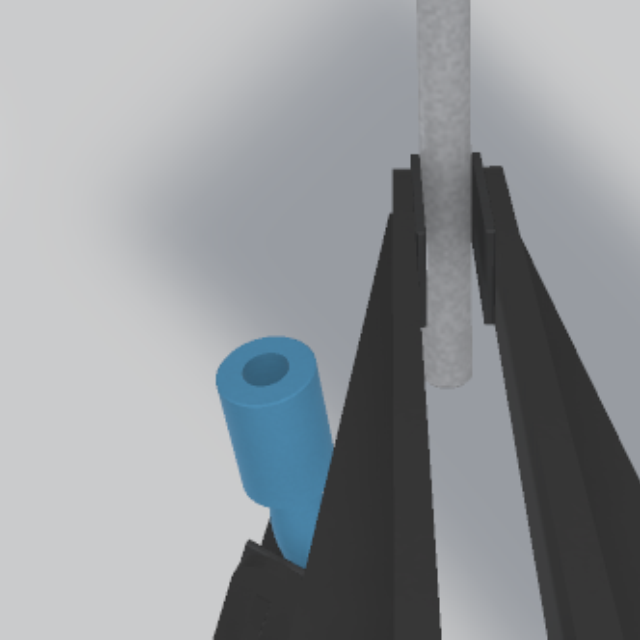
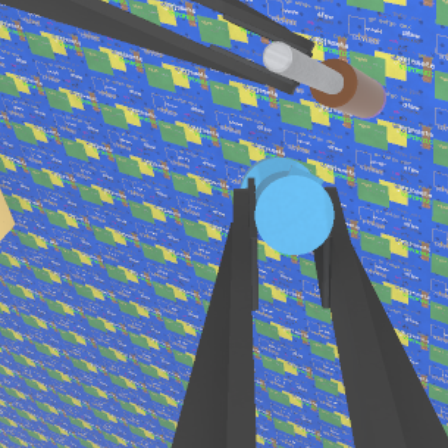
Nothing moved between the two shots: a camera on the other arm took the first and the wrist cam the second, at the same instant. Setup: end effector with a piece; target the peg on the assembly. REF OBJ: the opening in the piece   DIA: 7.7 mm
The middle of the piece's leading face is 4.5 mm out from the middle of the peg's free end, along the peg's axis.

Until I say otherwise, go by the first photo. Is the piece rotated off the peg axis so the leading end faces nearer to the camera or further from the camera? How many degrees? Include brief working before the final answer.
Leading end at (265, 369)
30 mm back along its center line: (295, 497)
If it were straight, that would be at (274, 531)
The difference has a component of 26.7 px further from the camera
At about 3.42 px/mm, that's 26.7 / 3.42 = 7.8 mm
Its back end leans asin(7.8 / 30) = 15° that way, so its leading end points nearer to the camera
Answer: nearer, 15°
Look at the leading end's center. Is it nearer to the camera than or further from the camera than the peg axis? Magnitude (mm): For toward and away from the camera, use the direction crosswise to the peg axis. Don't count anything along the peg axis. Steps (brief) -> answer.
The first photo: leading end at (265, 369), peg at (447, 378)
The second photo: leading end at (275, 192), peg at (276, 56)
Let g be the gap along the axis, d the offset away from the first photo's camera, and s the offset to the right in the first photo
s ≈ -28.1 mm
In the first photo it looks -1.8 mm out along the axis: 0.88 g - 0.47 d - 0.04 s = -1.8
In the second photo it looks -12.7 mm out along the axis: 0.27 g - 0.96 d - 0.01 s = -12.7
Solving: g = 4.6 mm, d = 14.8 mm
Answer: further, 14.8 mm
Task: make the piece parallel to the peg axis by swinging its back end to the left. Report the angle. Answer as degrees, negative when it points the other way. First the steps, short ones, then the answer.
Leading end at (265, 369)
30 mm back along its center line: (295, 497)
If it were straight, that would be at (274, 531)
The difference has a component of 19.3 px to the right
At about 5.91 px/mm, that's 19.3 / 5.91 = 3.3 mm
Its back end leans asin(3.3 / 30) = 6° that way, so its leading end points to the left
Answer: 6
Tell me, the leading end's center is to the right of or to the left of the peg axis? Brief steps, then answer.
Leading end at (265, 369), peg at (447, 378)
Gap along the axis ≈ 4.5 mm
Pushed straight on, it lands at (264, 343)
Its miss has a component of 181.9 px to the left
Scale that way ≈ 6.47 px/mm
Offset = 181.9 / 6.47 = 28.1 mm
Answer: left
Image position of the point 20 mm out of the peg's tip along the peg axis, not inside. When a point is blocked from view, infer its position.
(449, 495)
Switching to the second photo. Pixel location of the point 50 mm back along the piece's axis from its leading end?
(286, 204)
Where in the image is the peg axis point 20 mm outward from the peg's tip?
(254, 46)
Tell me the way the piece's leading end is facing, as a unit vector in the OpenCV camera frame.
[-0.05, 0.02, 1.00]
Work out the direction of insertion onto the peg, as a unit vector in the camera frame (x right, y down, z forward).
[0.23, 0.04, 0.97]
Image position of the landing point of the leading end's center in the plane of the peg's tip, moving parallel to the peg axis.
(280, 191)
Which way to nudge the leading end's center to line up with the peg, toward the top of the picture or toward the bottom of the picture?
up
